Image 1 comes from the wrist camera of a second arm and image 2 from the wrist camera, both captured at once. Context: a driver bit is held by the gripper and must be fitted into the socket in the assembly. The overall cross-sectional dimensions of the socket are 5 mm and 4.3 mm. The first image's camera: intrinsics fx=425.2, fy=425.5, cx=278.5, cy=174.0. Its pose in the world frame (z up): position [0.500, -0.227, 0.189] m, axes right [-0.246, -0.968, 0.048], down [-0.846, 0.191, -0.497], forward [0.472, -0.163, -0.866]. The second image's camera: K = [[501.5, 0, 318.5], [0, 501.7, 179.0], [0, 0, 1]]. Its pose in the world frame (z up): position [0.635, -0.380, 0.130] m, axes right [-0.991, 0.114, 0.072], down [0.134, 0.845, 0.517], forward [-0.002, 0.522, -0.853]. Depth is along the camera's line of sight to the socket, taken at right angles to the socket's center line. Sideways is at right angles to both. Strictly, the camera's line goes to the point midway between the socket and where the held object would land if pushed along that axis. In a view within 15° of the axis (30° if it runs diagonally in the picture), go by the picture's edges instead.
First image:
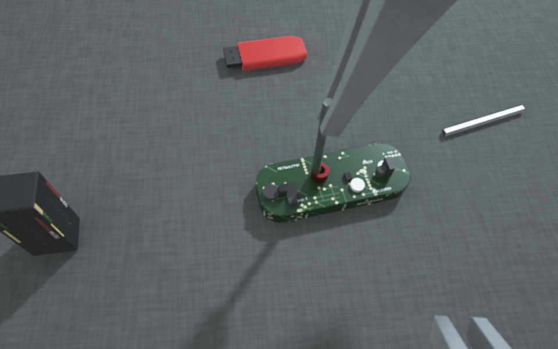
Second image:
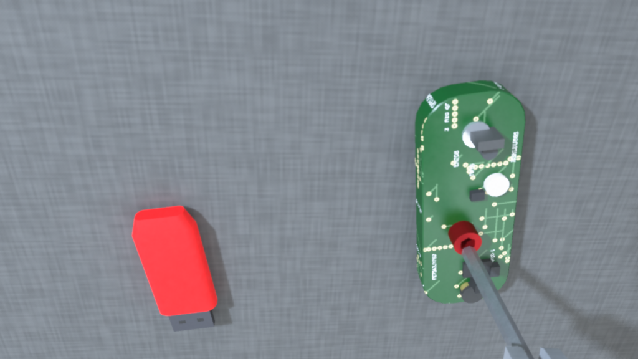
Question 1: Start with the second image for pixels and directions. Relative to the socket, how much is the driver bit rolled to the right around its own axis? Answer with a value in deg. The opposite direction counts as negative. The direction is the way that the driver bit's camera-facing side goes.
9
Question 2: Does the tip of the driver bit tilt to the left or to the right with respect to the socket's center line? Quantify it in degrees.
0°
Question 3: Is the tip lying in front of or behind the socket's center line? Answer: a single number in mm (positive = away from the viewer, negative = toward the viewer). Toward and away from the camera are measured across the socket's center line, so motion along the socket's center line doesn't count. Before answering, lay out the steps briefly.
The second image: tip at [467, 250], socket at [467, 244]
The first image: tip at [315, 170], socket at [320, 169]
Let g be the gap along the axis, d the offset away from the second image's camera, and s the offset to the right in the second image
s ≈ -0.9 mm
In the second image it looks 1.7 mm out along the axis: 0.69 g + 0.73 d = 1.7
In the first image it looks -0.9 mm out along the axis: 0.52 g - 0.67 d - 0.52 s = -0.9
Solving: g = 0.2 mm, d = 2.2 mm
Final answer: 2.2
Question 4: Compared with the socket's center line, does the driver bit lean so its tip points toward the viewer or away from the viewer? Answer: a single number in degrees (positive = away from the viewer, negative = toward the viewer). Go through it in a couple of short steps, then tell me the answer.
If it were straight, the driver bit would be seen about 44° from end-on
It's seen about 47° from end-on
Its rear end leans 47 - 44 = 3° away from the viewer, so its tip points toward the viewer
Final answer: -3
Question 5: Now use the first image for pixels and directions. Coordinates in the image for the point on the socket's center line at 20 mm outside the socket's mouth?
[326, 146]
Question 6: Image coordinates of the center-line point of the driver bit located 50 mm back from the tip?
[327, 106]
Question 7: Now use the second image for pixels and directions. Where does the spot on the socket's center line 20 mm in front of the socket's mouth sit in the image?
[492, 291]
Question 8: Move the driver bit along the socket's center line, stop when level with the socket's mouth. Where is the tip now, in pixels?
[467, 250]
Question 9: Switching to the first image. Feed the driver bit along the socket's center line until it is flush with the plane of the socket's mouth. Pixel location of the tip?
[315, 170]
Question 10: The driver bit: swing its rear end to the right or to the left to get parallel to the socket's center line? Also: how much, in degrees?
right, 2°
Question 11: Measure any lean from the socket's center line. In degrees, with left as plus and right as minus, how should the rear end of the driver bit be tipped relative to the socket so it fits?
-2°
